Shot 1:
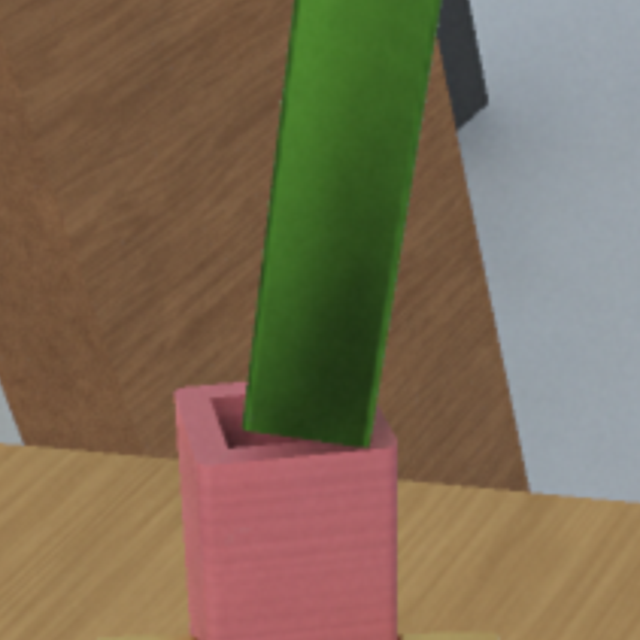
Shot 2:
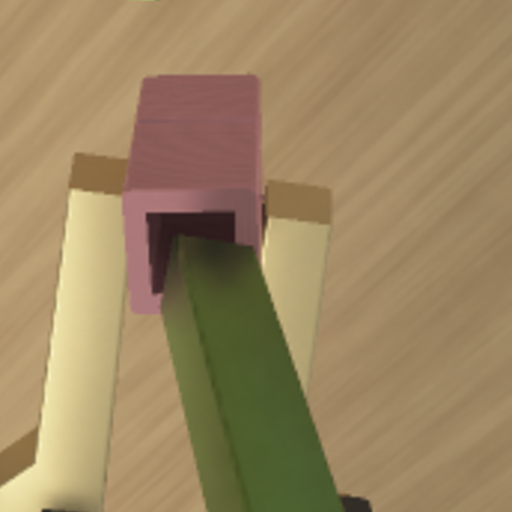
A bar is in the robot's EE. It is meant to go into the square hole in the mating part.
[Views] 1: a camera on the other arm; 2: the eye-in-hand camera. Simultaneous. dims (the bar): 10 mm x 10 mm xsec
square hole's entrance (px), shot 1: (282, 416)
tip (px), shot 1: (309, 415)
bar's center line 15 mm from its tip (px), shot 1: (335, 229)
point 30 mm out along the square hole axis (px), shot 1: (270, 29)
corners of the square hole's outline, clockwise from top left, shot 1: (209, 397), (333, 386), (359, 436), (227, 448)
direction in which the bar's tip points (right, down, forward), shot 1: [-0.13, 0.86, 0.49]
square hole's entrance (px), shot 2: (192, 253)
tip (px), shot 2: (207, 279)
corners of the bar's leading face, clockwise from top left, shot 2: (173, 234), (256, 246), (239, 322), (158, 311)
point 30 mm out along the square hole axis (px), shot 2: (181, 377)
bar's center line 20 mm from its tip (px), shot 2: (229, 358)
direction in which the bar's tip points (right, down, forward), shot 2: [-0.17, -0.60, 0.78]
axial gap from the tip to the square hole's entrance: 1 mm
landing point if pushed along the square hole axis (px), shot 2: (207, 275)
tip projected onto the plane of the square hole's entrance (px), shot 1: (309, 428)
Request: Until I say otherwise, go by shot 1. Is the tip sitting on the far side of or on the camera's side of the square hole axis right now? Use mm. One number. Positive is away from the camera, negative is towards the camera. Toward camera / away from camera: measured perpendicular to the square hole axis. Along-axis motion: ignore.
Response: -3
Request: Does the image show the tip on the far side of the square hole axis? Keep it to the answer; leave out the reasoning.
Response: no
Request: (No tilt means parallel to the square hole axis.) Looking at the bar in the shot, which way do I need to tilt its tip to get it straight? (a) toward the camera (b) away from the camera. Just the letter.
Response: b
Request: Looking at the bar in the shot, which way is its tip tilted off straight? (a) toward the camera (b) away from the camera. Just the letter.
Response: a
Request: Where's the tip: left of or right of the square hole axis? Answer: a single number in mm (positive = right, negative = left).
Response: 2
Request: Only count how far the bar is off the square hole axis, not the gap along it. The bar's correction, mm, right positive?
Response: -2 mm
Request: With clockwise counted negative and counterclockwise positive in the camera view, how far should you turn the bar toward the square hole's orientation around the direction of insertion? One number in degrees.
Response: +14°
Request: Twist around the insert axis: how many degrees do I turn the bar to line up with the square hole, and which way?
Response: 14°, counterclockwise
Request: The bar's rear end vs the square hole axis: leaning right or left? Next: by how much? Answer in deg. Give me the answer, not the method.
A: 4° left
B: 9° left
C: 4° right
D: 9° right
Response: D
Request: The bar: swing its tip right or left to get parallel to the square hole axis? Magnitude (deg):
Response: 9° right
